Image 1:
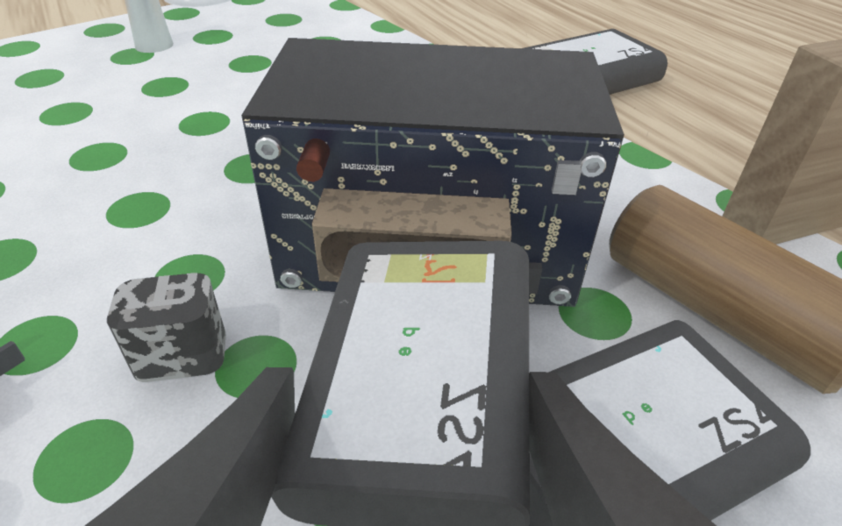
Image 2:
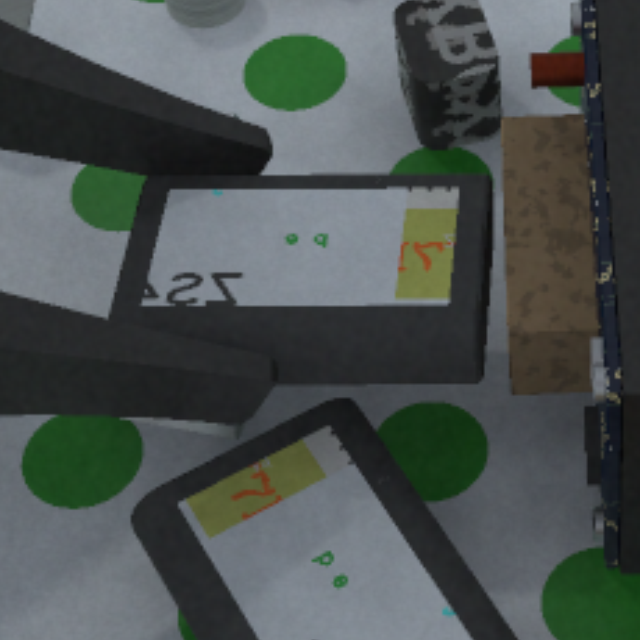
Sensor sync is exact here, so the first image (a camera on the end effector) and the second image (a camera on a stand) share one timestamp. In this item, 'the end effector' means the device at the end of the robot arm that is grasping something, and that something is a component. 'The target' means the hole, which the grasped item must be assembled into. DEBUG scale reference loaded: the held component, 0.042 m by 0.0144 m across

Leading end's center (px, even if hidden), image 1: (436, 263)
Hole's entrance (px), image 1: (410, 260)
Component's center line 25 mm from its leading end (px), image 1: (422, 347)
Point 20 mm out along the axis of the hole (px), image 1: (403, 322)
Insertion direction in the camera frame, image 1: [0.07, -0.67, 0.74]
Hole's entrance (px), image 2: (505, 253)
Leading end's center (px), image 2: (487, 275)
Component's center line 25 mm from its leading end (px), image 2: (337, 276)
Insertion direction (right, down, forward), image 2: [1.00, -0.04, 0.07]
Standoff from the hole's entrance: 3.2 mm
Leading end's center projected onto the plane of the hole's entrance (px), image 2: (506, 275)
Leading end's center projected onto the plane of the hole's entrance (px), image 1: (437, 254)
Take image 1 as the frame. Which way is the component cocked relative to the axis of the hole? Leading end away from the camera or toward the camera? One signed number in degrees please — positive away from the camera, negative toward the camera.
-1.5
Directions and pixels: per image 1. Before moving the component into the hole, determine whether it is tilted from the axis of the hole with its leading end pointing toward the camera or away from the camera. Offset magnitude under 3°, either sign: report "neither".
neither
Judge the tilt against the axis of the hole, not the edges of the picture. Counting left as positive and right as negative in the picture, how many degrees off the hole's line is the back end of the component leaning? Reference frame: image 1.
3.6°
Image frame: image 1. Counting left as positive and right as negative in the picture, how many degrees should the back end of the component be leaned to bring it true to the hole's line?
-3.6°
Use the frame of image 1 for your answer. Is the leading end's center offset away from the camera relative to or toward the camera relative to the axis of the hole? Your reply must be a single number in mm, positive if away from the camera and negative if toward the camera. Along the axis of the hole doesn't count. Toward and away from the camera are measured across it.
-2.6
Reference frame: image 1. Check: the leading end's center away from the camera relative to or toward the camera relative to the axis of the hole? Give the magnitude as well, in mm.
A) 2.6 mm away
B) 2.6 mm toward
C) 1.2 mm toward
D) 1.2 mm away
B
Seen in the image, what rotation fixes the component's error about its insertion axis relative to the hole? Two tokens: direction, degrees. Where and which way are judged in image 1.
clockwise 8.5
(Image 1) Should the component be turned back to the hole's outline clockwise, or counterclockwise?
clockwise
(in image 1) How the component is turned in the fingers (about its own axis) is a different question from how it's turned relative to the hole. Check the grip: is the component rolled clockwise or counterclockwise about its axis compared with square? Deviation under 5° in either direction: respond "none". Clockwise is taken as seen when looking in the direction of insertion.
Counterclockwise
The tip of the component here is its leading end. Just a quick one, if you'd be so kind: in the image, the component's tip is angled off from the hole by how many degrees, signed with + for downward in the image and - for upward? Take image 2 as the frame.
+2.1°
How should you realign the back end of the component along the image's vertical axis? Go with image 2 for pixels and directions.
Tilt it down
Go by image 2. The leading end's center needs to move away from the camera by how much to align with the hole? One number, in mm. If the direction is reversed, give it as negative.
5.6
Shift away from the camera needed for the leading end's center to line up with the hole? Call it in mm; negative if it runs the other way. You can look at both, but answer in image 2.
5.6
